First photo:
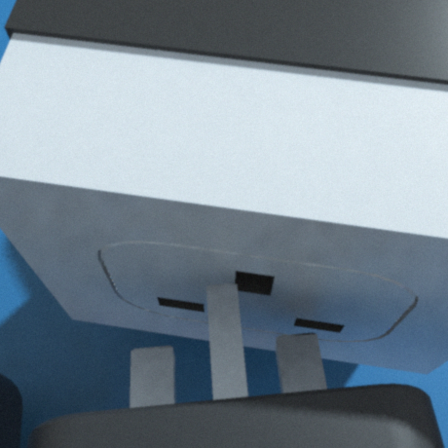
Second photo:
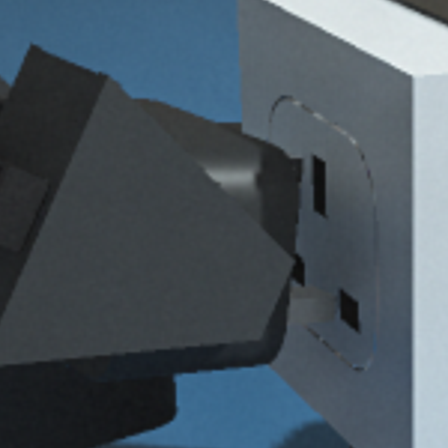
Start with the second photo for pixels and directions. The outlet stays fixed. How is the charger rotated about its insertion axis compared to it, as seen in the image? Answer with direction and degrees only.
counterclockwise 1.7 degrees
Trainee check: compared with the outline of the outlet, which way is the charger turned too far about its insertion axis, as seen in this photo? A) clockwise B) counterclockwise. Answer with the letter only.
B
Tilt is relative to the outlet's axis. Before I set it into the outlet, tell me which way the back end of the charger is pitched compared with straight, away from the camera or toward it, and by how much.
Toward the camera by 15.3°
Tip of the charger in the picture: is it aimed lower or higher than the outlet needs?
lower
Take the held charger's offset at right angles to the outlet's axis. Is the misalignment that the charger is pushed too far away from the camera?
Yes
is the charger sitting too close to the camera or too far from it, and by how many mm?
too far from the camera, 3.4 mm
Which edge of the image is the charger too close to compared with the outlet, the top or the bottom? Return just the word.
top
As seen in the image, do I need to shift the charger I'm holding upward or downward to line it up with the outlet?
downward
